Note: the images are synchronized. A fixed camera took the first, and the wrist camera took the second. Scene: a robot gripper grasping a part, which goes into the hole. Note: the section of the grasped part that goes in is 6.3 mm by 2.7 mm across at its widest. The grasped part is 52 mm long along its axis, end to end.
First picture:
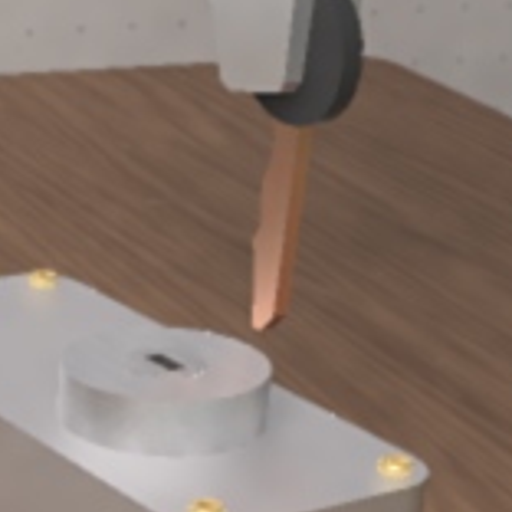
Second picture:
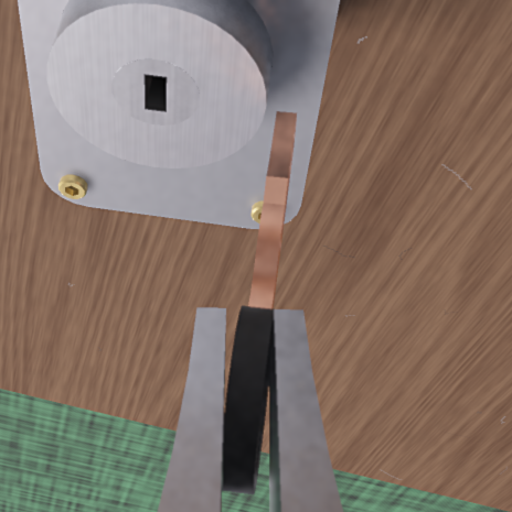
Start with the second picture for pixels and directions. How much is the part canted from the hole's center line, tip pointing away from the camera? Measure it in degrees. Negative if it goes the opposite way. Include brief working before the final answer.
If it were straight, the part would be seen about 45° from end-on
It's seen about 50° from end-on
Its tail end leans 50 - 45 = 5° further from the camera, so its tip points nearer to the camera
Answer: -5
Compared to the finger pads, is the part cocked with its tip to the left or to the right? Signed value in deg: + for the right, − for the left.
6
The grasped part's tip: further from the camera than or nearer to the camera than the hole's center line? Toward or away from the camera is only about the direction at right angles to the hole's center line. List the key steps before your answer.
The second picture: tip at (286, 116), hole at (155, 93)
The first picture: tip at (263, 326), hole at (165, 362)
Let g be the gap along the axis, d the offset away from the second picture's camera, and s the offset to the right in the second picture
s ≈ 18.1 mm
In the second picture it looks -1.2 mm out along the axis: 0.71 g + 0.7 d - 0.06 s = -1.2
In the first picture it looks 6.1 mm out along the axis: 0.94 g - 0.29 d + 0.18 s = 6.1
Solving: g = 2.3 mm, d = -2.5 mm
Answer: nearer
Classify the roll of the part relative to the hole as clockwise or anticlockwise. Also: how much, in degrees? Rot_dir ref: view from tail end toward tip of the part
anticlockwise, 4 deg
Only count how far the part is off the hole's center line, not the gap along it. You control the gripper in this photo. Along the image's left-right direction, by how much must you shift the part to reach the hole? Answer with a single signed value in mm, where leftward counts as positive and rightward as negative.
+18.1 mm
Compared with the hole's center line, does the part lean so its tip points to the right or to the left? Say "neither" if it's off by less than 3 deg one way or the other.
neither
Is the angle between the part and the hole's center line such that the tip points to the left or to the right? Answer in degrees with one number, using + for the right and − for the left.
0
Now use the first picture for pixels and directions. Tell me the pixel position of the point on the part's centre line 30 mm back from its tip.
(290, 130)
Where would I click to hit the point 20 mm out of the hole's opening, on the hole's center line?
(173, 227)
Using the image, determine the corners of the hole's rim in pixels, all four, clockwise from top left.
(143, 357), (160, 353), (187, 368), (170, 371)
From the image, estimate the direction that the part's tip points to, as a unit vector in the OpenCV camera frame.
[-0.09, 0.85, 0.51]
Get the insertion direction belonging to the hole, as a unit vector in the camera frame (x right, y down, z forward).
[-0.04, 0.89, 0.45]
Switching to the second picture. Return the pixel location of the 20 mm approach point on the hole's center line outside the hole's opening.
(129, 204)
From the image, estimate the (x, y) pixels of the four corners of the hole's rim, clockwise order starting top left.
(144, 73), (167, 76), (166, 111), (144, 109)
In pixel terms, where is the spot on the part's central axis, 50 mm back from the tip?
(239, 466)
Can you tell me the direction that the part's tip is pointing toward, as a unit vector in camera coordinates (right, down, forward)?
[0.16, -0.86, 0.49]
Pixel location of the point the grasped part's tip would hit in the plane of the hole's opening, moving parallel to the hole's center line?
(288, 104)
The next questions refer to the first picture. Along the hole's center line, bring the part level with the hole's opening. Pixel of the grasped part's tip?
(261, 340)
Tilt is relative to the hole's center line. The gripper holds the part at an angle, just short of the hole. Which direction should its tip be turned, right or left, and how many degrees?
Right, 3 degrees
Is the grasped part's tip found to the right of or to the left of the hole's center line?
right
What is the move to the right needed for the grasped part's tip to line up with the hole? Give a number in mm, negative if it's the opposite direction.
-13.8
